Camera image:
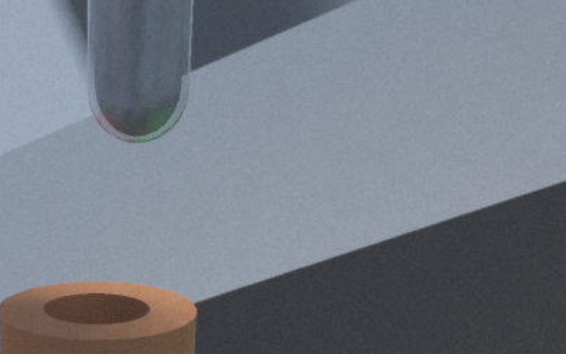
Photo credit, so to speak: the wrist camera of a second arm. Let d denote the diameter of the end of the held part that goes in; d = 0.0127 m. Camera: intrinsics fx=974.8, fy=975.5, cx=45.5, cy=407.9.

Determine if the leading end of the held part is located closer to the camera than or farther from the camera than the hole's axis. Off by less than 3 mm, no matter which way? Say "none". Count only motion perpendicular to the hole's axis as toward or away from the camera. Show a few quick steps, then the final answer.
Tip at [136, 142], hole at [96, 308]
Gap along the axis ≈ 22.4 mm
Pushed straight in, it lands at [132, 311]
Its miss has a component of 3.3 px closer to the camera
Scale that way ≈ 2.15 px/mm
Offset = 3.3 / 2.15 = 1.5 mm
Answer: none

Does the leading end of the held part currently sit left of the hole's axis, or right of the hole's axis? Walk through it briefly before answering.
Tip at [136, 142], hole at [96, 308]
Gap along the axis ≈ 22.4 mm
Pushed straight in, it lands at [132, 311]
Its miss has a component of 36.3 px right
Scale that way ≈ 7.34 px/mm
Offset = 36.3 / 7.34 = 4.9 mm
Answer: Right
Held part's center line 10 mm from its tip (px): [138, 58]
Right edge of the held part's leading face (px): [146, 142]
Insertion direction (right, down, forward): [0.01, 0.92, 0.39]
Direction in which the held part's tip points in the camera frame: [0.01, 0.94, 0.35]
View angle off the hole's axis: 73 deg
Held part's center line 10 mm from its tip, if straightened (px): [138, 58]
